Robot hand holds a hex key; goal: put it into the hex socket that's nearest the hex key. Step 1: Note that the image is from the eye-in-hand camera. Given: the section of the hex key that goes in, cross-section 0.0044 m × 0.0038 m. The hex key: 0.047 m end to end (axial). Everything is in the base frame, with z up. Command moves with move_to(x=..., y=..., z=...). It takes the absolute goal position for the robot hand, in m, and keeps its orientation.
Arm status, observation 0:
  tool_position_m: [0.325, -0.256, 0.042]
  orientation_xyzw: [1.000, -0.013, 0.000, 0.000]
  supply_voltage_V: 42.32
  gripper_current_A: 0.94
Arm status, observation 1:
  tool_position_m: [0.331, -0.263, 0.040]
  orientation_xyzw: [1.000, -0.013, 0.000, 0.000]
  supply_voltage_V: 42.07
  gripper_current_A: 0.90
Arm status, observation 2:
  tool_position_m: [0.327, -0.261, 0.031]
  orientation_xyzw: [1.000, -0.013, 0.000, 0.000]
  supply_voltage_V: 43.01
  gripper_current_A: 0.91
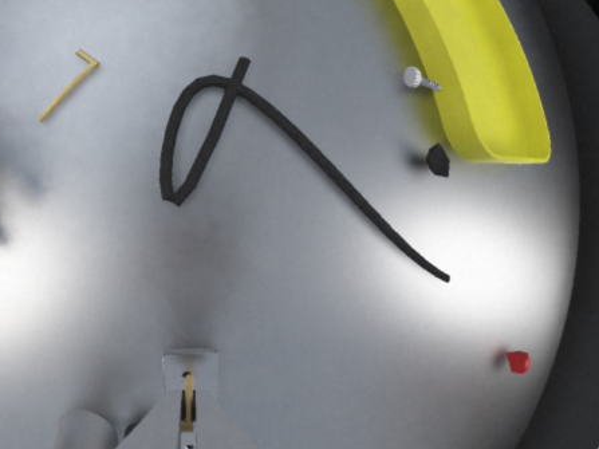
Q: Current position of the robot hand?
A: [0.327, -0.261, 0.031]
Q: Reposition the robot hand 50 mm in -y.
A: move_to(x=0.327, y=-0.311, z=0.031)
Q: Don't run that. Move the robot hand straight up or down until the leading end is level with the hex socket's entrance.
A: move_to(x=0.327, y=-0.261, z=0.030)
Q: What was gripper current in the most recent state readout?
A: 0.91 A
